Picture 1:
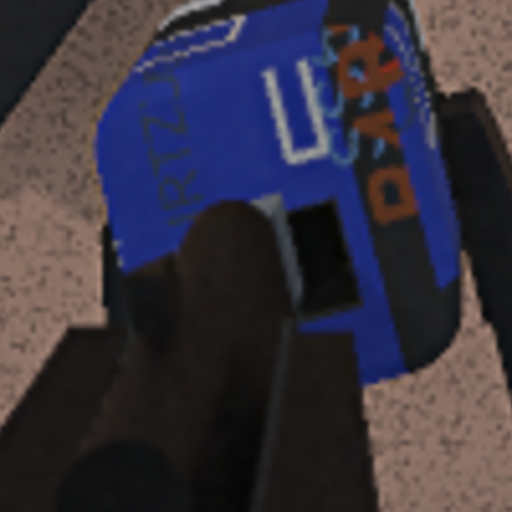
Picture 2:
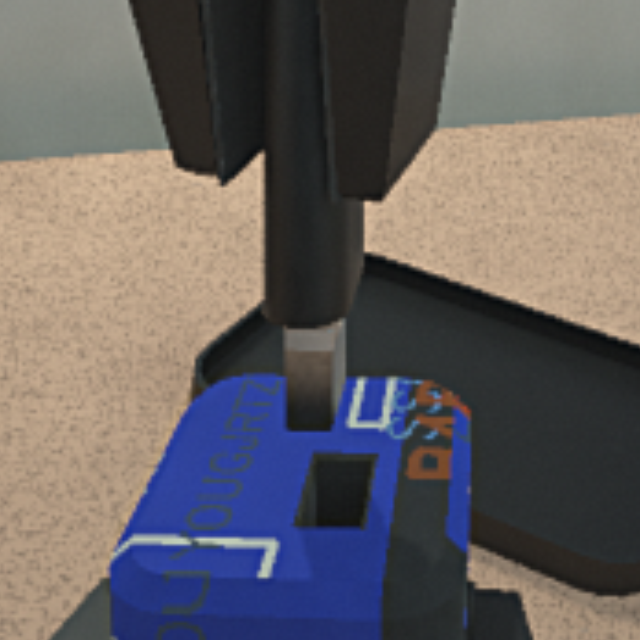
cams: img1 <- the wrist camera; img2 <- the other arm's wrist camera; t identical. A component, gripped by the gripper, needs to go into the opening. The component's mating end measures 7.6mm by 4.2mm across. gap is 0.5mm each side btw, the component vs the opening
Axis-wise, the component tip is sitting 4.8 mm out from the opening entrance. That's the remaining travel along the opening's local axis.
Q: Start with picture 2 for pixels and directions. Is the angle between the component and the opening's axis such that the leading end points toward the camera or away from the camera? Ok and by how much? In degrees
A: Toward, 2.6°
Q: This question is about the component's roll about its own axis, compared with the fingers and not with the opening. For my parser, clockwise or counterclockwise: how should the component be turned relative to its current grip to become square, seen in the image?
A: clockwise
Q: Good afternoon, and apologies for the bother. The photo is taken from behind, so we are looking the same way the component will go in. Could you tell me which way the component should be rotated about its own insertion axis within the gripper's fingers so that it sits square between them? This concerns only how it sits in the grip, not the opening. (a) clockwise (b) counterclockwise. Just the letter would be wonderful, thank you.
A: a
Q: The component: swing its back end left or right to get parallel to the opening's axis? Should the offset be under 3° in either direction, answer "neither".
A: neither
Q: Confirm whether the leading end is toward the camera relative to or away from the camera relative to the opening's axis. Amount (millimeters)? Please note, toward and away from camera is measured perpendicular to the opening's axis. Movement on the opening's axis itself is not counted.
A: Away, 4.7 mm
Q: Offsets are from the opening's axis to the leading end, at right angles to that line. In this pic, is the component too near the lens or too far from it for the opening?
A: Too far
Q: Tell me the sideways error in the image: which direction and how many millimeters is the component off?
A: Left, 1.9 mm
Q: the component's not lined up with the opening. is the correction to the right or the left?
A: to the right
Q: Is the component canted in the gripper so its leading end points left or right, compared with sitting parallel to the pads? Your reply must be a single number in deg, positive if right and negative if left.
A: 1.4
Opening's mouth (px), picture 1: (317, 260)
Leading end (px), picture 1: (268, 244)
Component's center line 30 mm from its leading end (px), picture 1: (198, 445)
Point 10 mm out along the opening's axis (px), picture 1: (304, 320)
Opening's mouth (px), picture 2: (337, 488)
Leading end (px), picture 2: (316, 407)
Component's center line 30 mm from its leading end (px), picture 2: (316, 89)
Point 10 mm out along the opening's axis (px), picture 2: (337, 384)
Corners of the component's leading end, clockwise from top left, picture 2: (301, 384), (345, 385), (332, 433), (284, 431)
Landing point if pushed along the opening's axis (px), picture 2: (316, 455)
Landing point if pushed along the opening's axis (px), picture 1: (275, 218)
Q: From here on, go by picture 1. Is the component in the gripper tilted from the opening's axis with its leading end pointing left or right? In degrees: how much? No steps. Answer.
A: Right, 1.4°
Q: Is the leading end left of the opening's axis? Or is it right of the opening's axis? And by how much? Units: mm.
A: Left, 4.4 mm
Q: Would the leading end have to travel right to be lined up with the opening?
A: Yes
